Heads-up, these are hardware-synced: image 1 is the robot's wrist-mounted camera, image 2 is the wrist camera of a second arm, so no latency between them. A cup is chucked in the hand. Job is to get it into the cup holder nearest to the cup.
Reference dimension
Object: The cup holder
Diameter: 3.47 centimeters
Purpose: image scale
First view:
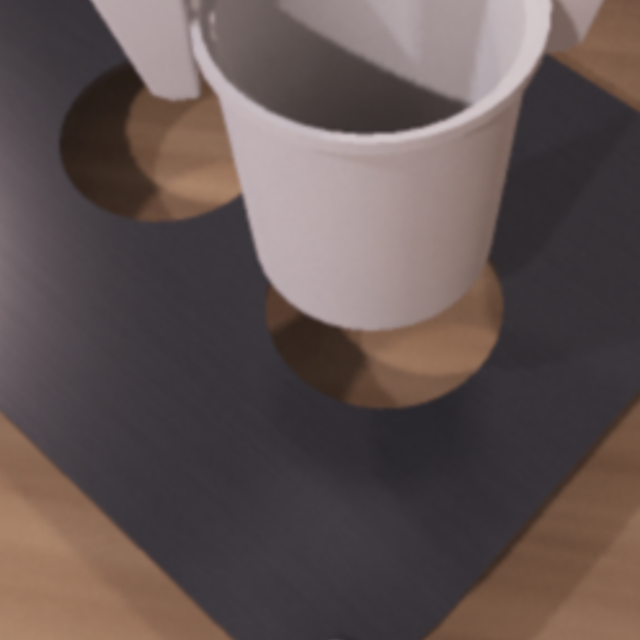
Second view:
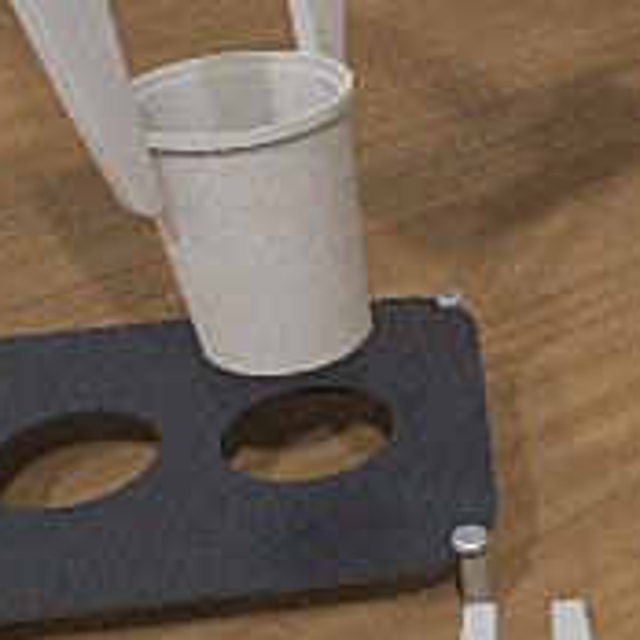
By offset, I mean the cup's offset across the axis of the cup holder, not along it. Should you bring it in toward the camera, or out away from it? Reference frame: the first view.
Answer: Out away from it
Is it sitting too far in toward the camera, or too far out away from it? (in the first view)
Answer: Too far in toward the camera
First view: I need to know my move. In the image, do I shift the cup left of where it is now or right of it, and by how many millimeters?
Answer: Right of it, 1 mm
